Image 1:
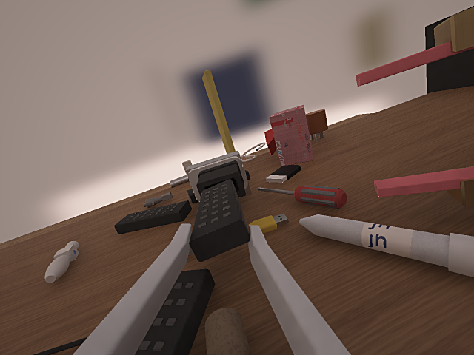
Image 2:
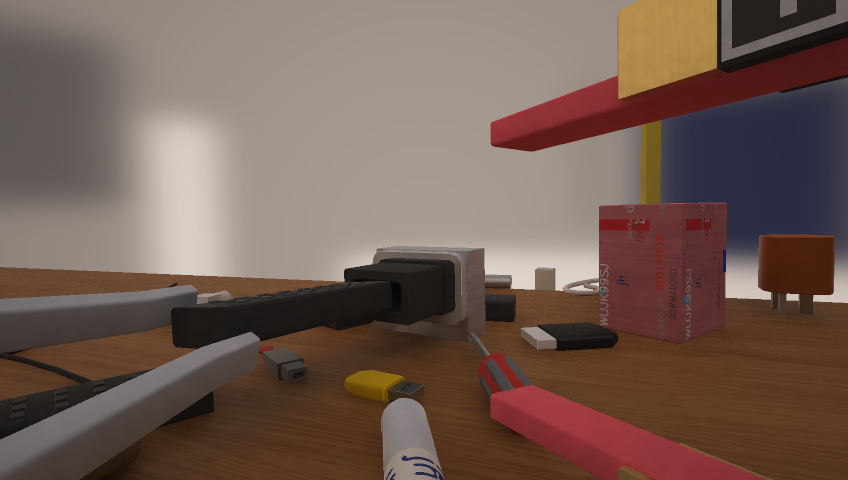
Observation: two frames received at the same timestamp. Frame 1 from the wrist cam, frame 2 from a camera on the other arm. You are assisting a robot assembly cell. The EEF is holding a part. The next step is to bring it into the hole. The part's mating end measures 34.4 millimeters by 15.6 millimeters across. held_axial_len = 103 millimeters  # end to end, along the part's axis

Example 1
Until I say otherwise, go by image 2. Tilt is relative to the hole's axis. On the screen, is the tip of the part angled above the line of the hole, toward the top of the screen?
No
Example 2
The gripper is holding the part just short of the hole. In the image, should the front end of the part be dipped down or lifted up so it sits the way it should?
up
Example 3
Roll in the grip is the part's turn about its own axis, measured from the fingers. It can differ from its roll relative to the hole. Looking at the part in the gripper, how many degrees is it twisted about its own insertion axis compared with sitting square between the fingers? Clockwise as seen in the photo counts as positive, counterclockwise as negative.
-26°
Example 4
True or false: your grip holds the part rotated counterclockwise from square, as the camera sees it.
True
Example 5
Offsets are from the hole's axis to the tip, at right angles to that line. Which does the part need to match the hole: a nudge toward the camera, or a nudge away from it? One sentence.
It needs a nudge toward the camera.
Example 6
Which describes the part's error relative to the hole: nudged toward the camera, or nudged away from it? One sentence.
It's nudged away from the camera.
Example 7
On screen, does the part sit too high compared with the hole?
Yes
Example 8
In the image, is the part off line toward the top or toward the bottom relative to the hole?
Toward the top
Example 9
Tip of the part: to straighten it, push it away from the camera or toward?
Toward
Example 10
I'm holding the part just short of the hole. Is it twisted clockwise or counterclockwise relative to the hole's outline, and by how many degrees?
Counterclockwise, 5 degrees.
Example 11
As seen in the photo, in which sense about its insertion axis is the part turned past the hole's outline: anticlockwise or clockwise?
anticlockwise
